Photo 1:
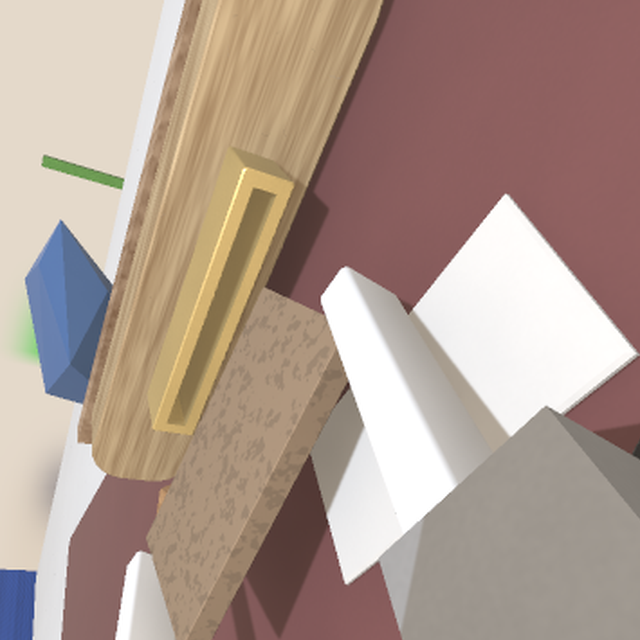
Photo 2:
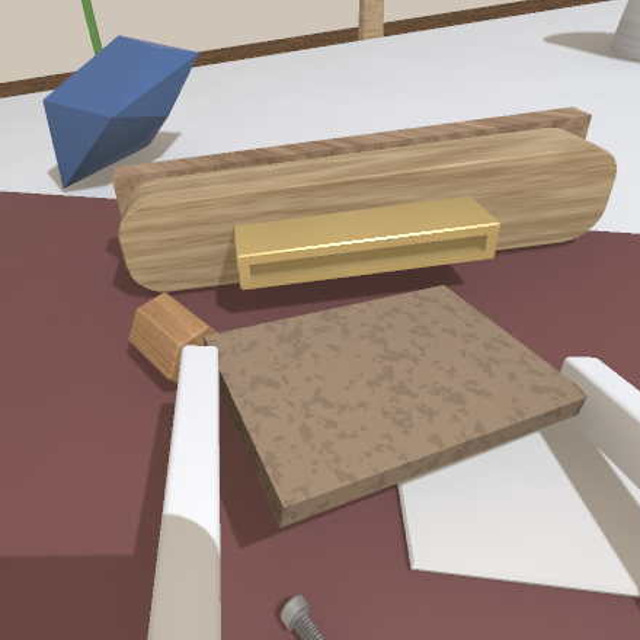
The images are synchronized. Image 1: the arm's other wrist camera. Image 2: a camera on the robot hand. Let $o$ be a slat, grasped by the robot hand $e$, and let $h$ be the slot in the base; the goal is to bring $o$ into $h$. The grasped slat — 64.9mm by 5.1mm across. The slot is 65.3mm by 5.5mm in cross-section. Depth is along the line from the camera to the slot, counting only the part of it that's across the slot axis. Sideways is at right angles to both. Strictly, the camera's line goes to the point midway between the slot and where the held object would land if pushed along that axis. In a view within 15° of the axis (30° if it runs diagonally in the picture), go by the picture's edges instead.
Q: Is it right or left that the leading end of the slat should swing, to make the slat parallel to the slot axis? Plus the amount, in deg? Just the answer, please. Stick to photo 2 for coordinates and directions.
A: 17° right
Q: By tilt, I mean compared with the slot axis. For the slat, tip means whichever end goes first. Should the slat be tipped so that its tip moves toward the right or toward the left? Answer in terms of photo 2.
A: Its tip should move toward the right.
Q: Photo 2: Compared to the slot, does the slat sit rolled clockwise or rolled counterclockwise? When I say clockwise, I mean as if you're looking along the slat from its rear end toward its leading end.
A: clockwise
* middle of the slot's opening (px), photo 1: (214, 323)
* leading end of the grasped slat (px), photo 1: (210, 422)
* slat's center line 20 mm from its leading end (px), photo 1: (237, 460)
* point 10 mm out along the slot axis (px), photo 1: (222, 345)
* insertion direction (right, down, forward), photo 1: [-0.19, -0.63, 0.75]
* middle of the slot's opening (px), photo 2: (367, 258)
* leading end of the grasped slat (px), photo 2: (333, 316)
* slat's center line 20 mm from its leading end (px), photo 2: (387, 377)
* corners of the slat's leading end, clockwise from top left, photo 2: (203, 335), (443, 284), (438, 300), (203, 354)
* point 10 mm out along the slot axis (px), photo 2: (379, 280)
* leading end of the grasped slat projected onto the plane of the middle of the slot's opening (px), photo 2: (315, 265)
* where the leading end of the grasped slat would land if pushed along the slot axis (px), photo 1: (196, 371)
